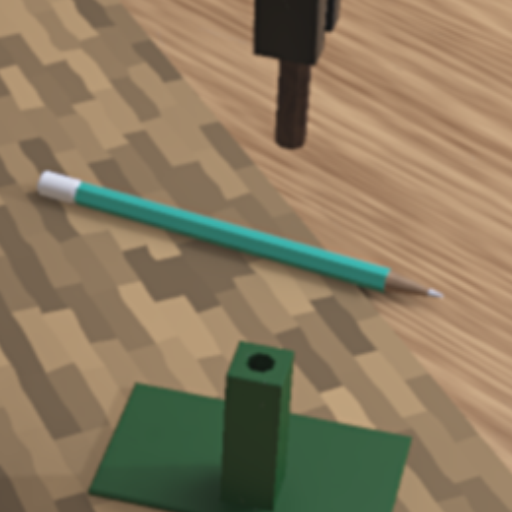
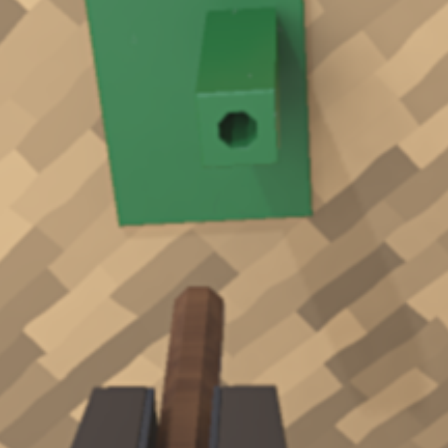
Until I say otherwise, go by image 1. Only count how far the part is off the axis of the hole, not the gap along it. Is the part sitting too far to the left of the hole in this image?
No

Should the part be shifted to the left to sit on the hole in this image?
Yes

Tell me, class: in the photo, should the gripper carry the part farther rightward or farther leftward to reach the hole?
It should carry it farther leftward.

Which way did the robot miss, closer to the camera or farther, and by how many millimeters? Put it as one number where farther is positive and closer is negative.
+3 mm

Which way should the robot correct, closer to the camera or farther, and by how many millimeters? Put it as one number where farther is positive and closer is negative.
-3 mm
